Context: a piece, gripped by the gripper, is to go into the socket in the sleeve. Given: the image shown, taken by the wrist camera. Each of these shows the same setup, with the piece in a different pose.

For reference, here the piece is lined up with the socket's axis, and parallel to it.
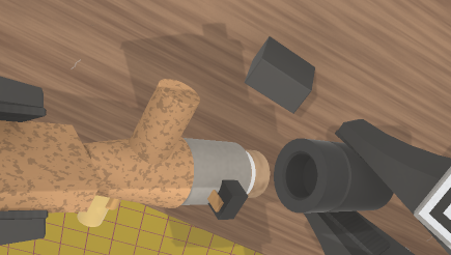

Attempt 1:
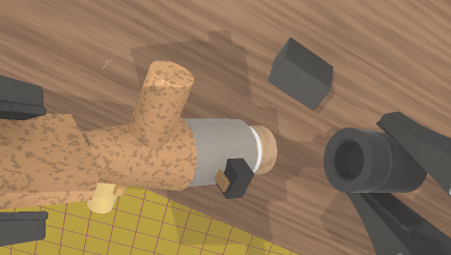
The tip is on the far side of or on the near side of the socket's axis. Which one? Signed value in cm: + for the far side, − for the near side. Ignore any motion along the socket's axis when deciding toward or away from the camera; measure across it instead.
-0.6
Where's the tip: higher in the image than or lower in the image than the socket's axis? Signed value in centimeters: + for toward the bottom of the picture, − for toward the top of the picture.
-0.1
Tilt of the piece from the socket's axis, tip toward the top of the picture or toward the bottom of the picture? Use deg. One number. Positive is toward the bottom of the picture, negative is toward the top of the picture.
-6
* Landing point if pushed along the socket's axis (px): (366, 158)

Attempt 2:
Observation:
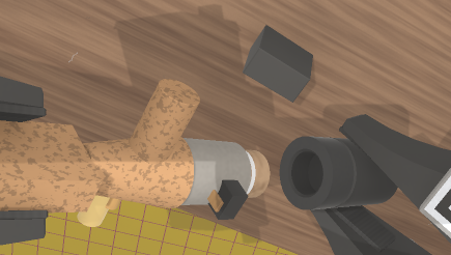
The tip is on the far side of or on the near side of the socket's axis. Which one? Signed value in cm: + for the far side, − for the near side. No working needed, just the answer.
0.0
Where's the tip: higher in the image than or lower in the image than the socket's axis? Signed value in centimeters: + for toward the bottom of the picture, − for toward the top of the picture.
0.0
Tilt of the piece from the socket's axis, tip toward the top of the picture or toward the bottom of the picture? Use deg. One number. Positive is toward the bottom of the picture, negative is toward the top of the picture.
2
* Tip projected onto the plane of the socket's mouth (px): (305, 173)

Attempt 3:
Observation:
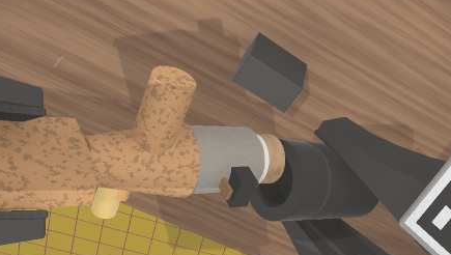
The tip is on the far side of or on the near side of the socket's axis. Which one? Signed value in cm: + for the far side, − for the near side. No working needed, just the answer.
0.0
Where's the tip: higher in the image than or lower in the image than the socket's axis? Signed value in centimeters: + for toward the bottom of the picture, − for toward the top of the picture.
-0.4
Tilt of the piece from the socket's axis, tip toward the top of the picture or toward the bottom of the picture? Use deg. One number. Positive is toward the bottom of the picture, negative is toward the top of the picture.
-4
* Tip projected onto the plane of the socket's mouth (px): (274, 159)

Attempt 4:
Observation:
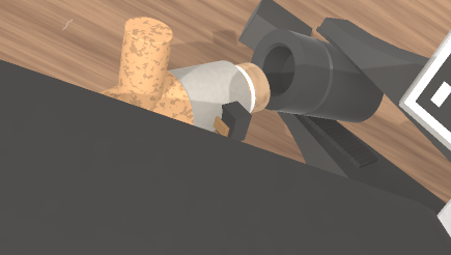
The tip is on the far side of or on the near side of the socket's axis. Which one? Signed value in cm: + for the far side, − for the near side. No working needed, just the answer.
0.0
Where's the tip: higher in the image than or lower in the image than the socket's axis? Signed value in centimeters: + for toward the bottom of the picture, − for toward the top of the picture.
0.4
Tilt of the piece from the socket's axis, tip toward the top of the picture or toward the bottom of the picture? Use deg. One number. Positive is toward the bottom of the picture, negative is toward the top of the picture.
-19
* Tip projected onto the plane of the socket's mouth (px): (272, 90)

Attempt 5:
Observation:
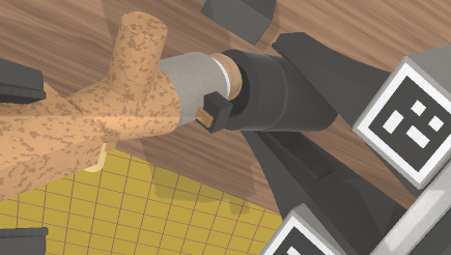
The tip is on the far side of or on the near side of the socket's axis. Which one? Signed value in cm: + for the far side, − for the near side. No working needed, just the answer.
0.1
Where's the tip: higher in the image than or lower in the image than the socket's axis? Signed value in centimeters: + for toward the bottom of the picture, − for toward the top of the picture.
-0.2
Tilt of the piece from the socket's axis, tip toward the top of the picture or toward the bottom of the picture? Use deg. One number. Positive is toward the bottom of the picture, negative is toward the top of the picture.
-17
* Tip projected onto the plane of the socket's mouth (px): (230, 77)

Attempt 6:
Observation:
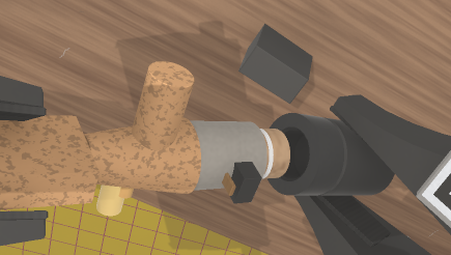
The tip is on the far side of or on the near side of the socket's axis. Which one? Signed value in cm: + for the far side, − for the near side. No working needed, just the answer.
0.0
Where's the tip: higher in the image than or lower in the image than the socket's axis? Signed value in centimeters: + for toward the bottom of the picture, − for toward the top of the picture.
0.0
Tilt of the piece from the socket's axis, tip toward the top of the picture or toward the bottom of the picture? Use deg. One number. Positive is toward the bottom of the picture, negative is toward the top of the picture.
-5
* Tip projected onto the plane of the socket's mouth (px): (289, 154)

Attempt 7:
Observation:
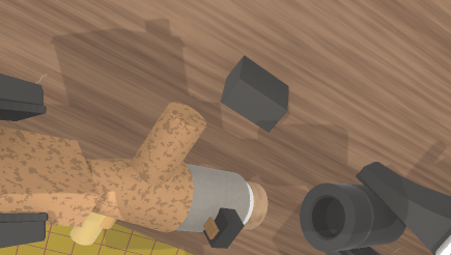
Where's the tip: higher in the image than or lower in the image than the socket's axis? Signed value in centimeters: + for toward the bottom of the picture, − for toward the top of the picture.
-0.3
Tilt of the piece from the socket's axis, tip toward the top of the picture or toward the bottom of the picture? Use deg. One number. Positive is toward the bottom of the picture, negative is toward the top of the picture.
7
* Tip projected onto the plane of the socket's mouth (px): (326, 204)
